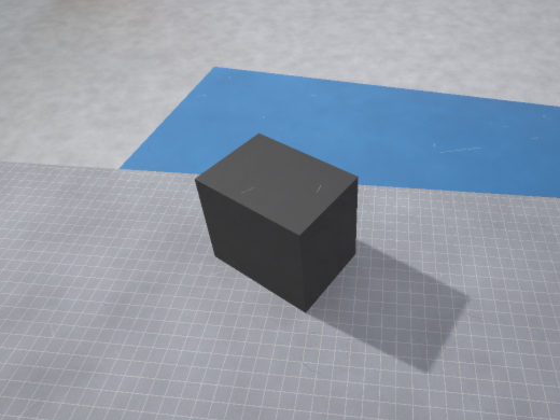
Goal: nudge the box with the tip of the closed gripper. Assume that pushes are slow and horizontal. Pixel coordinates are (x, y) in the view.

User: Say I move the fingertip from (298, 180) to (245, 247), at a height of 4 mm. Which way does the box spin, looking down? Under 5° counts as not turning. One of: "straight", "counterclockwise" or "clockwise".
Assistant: counterclockwise
